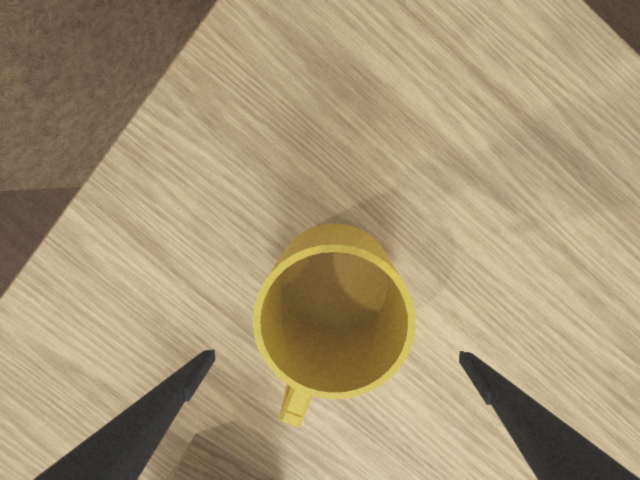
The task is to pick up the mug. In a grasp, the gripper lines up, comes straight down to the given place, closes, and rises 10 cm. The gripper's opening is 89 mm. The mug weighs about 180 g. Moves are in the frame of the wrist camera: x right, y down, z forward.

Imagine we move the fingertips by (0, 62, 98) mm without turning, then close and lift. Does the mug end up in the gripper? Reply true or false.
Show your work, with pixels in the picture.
Open fingertips: (257, 409) and (403, 410)
Their height above the table: 31 mm
Way in: clear.
Between the pads: nothing. They close 7 mm to the side of it.
Answer: false

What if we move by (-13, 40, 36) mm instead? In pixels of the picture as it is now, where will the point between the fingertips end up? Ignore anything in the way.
(303, 421)

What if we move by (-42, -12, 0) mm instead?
(222, 321)

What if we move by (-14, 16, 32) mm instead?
(301, 370)

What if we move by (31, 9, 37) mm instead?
(399, 351)

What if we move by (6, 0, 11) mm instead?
(349, 347)

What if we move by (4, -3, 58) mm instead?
(338, 317)

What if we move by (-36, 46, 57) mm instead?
(261, 413)

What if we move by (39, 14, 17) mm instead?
(429, 378)
